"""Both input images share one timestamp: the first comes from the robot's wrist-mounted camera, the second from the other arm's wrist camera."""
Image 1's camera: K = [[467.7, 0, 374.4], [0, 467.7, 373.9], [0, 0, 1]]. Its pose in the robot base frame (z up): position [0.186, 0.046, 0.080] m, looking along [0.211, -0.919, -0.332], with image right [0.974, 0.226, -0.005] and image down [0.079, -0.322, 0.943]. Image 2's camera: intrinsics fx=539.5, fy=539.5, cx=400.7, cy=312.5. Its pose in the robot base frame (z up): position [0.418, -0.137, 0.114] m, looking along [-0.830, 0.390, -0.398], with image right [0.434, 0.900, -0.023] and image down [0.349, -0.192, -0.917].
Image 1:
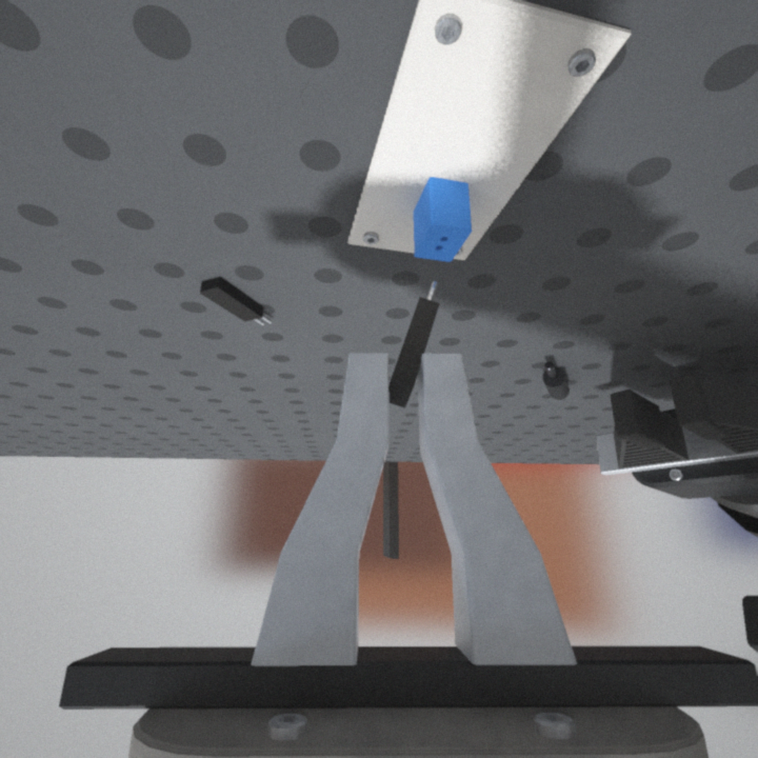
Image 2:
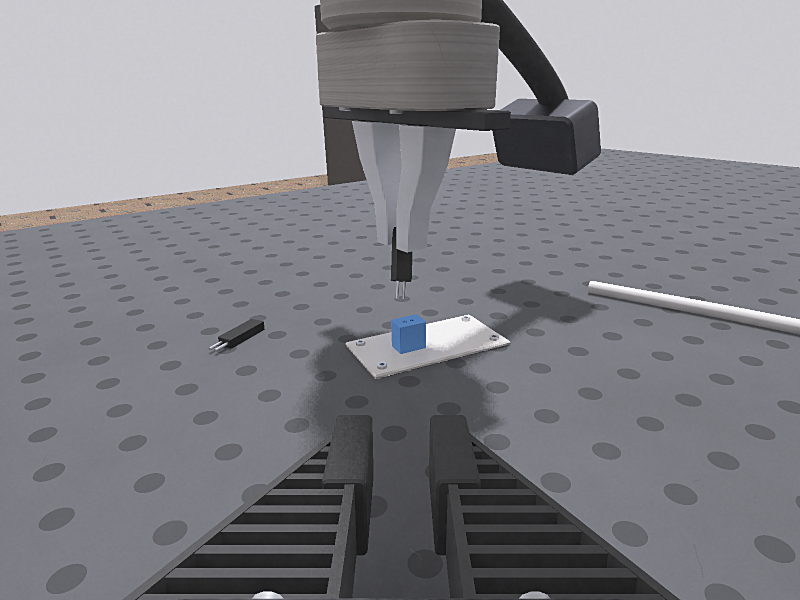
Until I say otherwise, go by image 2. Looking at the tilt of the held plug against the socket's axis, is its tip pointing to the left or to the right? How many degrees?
3.3° left
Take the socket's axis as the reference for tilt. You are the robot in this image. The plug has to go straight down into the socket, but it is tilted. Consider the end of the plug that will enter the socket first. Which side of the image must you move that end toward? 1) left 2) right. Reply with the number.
2
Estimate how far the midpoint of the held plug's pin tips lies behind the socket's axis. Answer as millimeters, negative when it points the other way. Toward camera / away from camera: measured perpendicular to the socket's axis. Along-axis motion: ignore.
0.2
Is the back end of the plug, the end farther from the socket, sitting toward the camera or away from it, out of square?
Away from it
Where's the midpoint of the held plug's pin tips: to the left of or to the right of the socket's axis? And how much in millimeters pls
3.3 mm left
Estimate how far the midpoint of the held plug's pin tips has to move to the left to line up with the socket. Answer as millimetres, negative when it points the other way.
-3.3
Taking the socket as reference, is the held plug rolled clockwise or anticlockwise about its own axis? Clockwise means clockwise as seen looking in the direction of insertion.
anticlockwise
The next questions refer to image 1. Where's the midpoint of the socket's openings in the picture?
(441, 244)
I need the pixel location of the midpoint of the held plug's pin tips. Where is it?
(433, 289)
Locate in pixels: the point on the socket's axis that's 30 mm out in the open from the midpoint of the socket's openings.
(448, 364)
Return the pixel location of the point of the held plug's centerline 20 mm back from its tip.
(412, 352)
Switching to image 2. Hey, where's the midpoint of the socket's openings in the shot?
(408, 320)
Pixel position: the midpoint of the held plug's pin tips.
(400, 298)
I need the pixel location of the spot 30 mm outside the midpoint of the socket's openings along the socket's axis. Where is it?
(407, 256)
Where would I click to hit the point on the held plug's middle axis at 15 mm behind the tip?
(401, 264)
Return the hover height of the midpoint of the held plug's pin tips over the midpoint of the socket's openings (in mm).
10.6
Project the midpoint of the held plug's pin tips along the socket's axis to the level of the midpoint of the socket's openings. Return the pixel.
(401, 320)
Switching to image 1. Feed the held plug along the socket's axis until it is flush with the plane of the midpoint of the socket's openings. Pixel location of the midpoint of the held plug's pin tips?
(431, 250)
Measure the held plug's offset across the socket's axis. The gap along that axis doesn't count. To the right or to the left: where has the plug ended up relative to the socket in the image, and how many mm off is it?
To the left, 2.5 mm
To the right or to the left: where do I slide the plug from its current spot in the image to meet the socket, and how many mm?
To the right, 2.5 mm
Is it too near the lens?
No
